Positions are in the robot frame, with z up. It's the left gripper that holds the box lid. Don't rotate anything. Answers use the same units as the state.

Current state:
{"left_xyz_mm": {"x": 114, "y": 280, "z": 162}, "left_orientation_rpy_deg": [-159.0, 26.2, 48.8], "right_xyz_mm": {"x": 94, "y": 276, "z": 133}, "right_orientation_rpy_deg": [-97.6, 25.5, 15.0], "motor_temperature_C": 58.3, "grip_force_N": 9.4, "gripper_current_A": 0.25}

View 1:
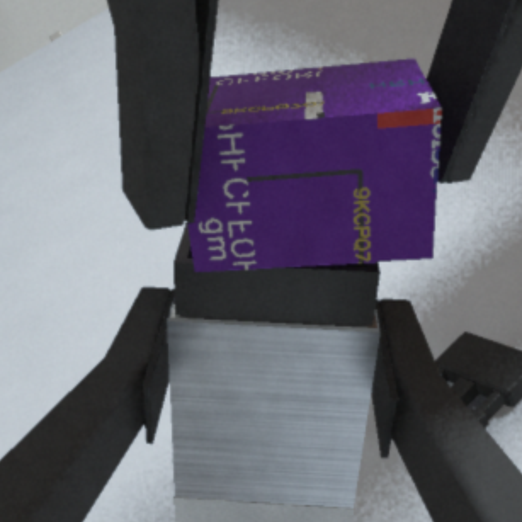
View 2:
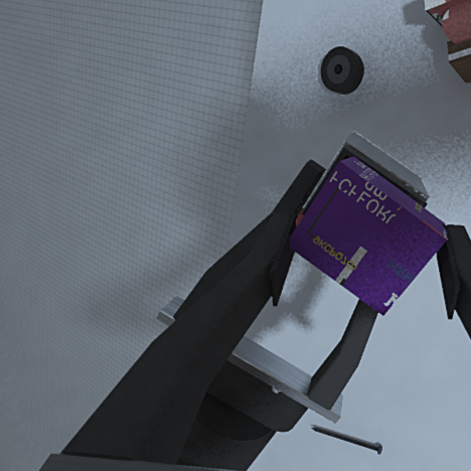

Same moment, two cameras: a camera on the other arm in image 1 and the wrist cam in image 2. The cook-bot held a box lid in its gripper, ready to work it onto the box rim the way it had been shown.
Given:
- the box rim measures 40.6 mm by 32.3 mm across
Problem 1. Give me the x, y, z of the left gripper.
{"x": 114, "y": 280, "z": 162}
